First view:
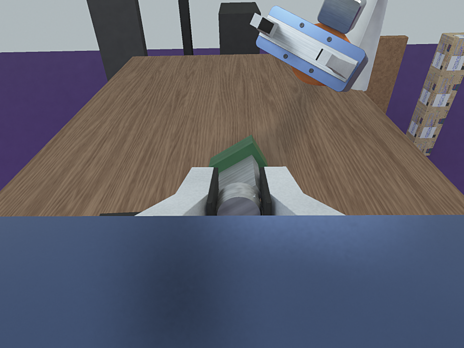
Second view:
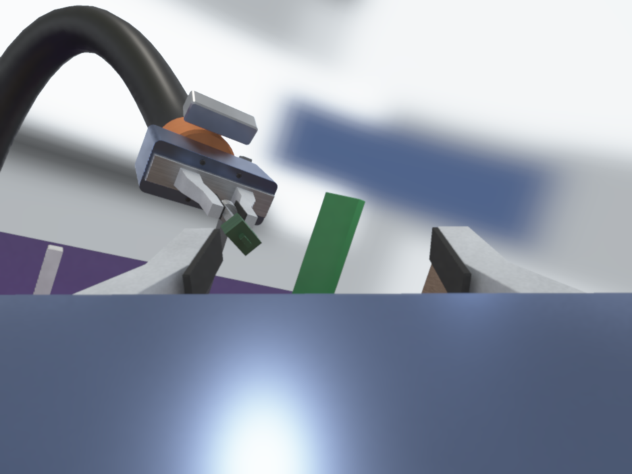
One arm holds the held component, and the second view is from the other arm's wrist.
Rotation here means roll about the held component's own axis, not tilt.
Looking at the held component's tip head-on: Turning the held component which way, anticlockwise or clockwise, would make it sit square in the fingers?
anticlockwise
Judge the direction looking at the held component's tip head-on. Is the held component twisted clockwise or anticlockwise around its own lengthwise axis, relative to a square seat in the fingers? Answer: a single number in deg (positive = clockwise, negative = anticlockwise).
30
